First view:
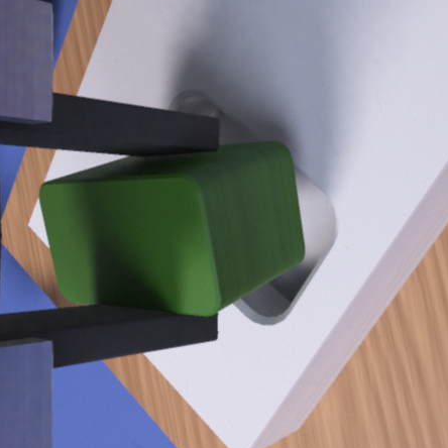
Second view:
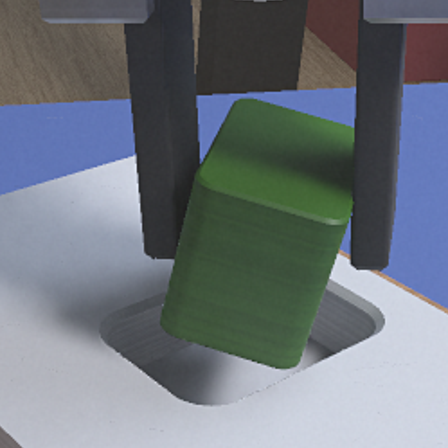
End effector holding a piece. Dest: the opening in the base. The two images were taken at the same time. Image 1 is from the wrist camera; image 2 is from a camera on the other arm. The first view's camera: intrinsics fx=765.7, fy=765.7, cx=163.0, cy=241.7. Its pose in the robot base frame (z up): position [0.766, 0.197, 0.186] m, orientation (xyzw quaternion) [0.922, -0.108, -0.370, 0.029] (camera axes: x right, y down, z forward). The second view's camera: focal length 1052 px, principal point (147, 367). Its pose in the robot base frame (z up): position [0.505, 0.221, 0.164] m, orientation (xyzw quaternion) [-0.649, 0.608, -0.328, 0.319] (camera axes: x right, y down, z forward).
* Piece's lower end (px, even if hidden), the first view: (214, 205)
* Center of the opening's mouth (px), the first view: (226, 205)
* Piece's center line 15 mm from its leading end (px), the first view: (168, 225)
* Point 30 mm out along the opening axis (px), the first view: (124, 221)
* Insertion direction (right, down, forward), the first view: [0.68, -0.13, 0.72]
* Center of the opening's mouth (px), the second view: (244, 323)
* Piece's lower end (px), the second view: (244, 295)
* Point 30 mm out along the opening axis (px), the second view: (260, 171)
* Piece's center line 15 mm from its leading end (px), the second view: (266, 223)
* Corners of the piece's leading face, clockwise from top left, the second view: (204, 230), (319, 264), (292, 373), (158, 332)
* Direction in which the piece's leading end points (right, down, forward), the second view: [-0.19, 0.79, 0.58]
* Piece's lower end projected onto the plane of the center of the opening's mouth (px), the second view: (242, 319)
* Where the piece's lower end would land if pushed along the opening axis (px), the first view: (230, 202)
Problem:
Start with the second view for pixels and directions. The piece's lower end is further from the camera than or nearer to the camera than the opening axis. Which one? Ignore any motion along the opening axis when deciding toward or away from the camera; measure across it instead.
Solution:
Further
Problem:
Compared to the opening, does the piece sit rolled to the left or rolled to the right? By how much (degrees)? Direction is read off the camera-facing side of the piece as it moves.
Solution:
37° right
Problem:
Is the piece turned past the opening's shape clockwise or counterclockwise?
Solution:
counterclockwise
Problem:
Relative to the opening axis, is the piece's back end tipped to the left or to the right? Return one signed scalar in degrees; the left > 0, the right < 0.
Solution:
-9
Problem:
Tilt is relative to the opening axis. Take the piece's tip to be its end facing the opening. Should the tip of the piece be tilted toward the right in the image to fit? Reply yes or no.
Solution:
yes
